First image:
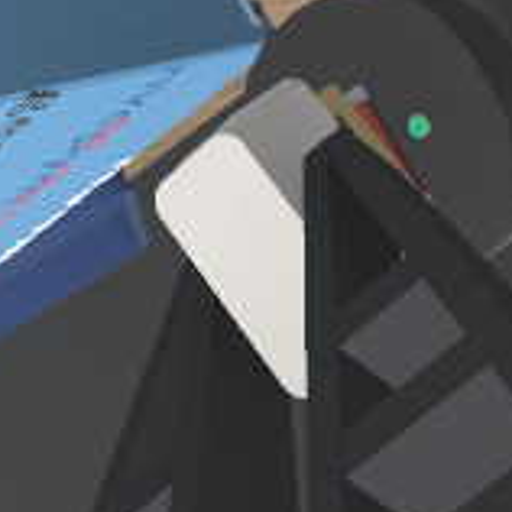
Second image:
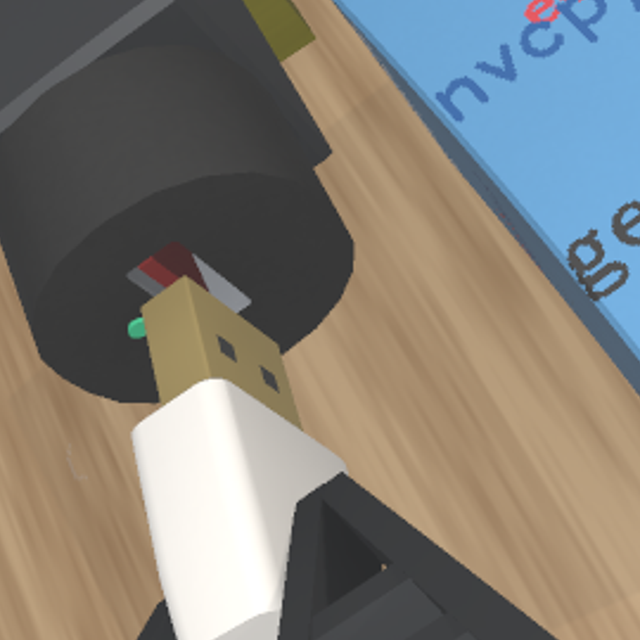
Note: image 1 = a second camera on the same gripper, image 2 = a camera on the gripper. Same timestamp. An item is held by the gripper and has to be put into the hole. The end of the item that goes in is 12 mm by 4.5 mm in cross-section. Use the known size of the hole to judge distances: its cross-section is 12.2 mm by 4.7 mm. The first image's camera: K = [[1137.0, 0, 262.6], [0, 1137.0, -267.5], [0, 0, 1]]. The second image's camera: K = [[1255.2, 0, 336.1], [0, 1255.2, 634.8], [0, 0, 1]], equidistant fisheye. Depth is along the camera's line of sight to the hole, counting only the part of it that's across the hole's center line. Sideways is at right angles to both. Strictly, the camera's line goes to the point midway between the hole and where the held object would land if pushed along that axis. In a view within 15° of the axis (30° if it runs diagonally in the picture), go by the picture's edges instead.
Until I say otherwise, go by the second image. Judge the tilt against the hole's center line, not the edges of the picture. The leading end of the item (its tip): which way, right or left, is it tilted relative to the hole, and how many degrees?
Right, 7°
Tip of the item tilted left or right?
Right
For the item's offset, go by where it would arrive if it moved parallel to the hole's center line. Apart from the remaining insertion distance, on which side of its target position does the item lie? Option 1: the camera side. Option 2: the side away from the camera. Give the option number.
2
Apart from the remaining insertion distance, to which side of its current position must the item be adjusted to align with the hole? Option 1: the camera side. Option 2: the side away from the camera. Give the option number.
1
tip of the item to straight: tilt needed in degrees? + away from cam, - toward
-8°
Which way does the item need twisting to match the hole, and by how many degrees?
Clockwise, 5°
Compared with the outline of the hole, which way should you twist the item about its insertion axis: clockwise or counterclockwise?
Twist it clockwise.
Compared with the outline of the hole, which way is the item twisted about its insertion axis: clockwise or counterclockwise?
It's twisted counterclockwise.
